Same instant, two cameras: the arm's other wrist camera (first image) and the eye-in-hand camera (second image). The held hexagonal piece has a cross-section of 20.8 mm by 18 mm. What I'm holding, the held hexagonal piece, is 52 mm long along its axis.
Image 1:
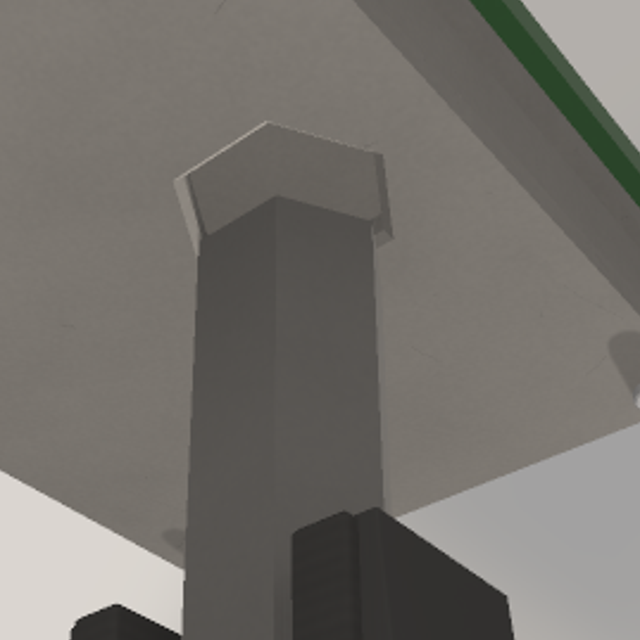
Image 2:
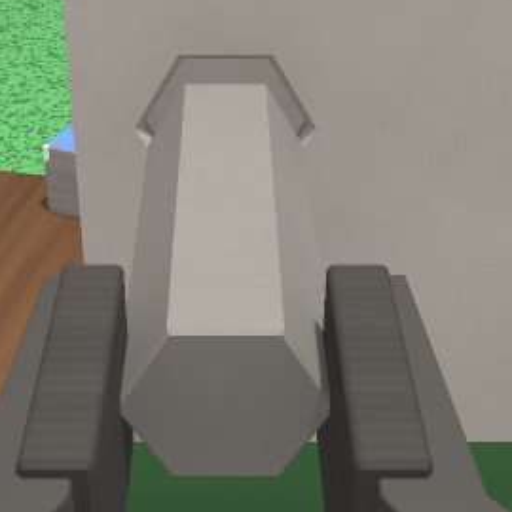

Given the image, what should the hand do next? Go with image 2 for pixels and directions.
Move the held hexagonal piece 1.0 mm away from the camera. Then guide it straight in.
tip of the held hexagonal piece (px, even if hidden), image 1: (292, 262)
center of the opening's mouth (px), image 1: (286, 210)
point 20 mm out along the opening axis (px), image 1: (286, 358)
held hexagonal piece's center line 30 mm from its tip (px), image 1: (292, 501)
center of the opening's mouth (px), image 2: (225, 128)
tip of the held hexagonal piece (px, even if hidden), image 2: (225, 144)
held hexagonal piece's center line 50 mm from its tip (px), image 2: (225, 394)
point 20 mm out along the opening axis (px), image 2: (225, 202)
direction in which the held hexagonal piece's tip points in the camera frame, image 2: [0.00, -0.52, 0.85]
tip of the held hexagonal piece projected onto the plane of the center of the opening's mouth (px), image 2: (225, 122)
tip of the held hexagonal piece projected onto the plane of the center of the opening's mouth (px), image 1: (291, 215)

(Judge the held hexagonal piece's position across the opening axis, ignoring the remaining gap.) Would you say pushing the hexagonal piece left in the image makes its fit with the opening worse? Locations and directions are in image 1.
No
